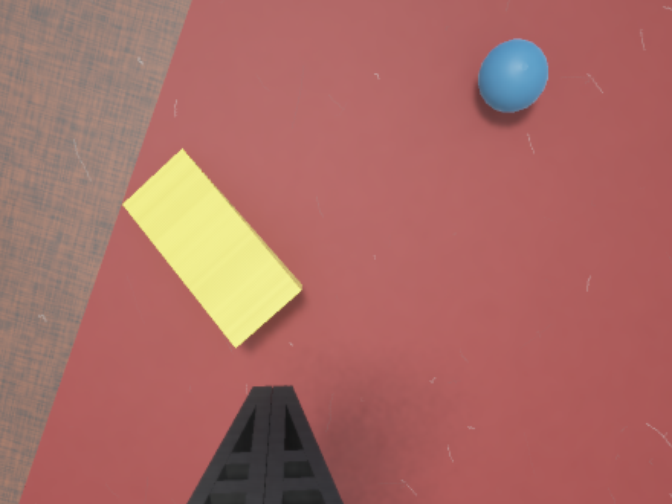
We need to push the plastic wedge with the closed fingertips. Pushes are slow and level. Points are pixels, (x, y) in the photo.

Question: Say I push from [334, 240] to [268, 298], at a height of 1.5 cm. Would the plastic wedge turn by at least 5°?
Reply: Yes.
